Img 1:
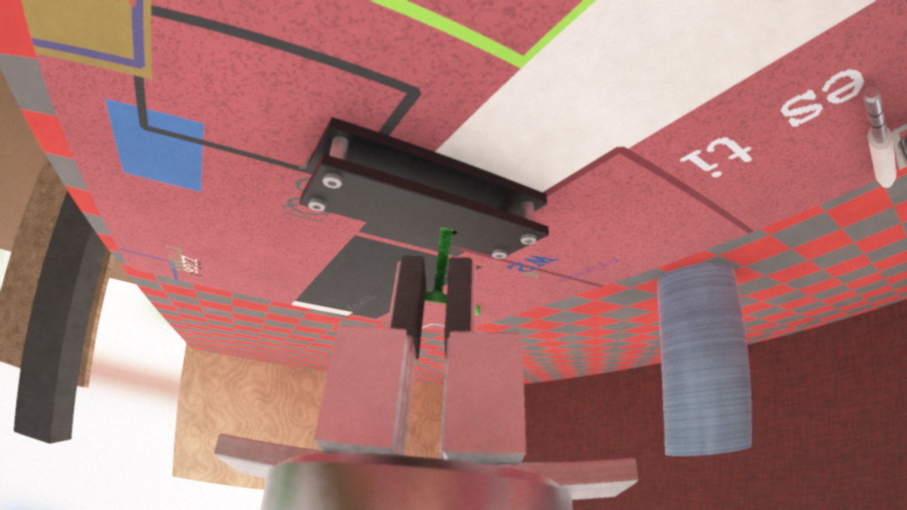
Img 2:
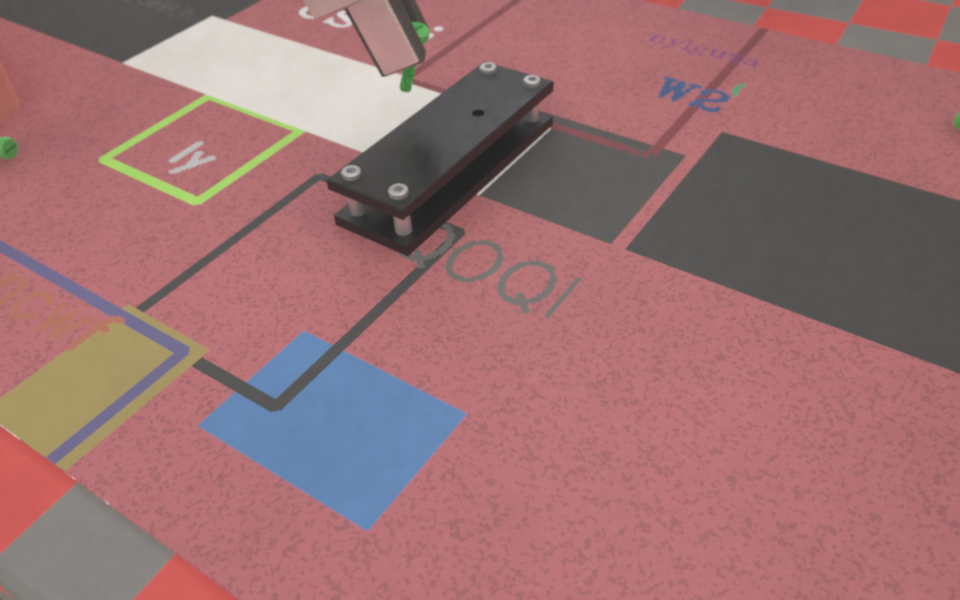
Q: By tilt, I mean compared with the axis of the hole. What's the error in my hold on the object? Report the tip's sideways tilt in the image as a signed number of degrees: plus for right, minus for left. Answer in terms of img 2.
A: -15°

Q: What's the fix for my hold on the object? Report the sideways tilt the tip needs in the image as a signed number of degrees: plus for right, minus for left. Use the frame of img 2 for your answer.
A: 15°

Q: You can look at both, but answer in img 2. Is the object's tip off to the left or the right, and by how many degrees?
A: The left, 15°

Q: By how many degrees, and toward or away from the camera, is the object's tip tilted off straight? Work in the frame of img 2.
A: 8 degrees, away from the camera.

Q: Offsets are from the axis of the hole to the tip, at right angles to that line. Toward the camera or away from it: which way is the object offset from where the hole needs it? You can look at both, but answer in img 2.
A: Away

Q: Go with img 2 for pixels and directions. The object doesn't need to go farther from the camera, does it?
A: No, it doesn't.

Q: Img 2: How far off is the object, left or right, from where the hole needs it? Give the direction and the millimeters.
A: 23.2 mm left

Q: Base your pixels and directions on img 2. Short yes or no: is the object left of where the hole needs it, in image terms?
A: Yes

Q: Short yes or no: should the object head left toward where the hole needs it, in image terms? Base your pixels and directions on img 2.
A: No
